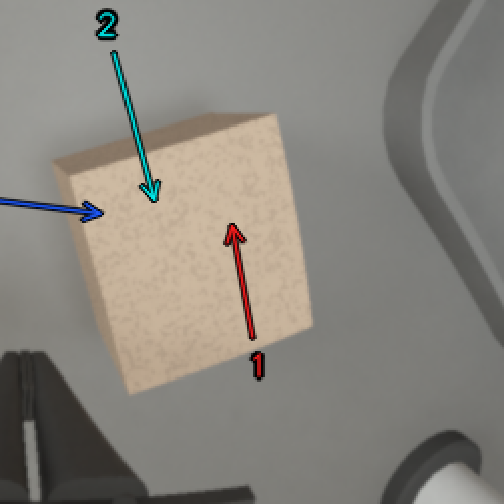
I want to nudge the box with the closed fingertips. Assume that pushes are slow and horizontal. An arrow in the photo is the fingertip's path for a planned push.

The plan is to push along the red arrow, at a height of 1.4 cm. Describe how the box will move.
It slides, and turns counterclockwise by about 25° (seen from above).
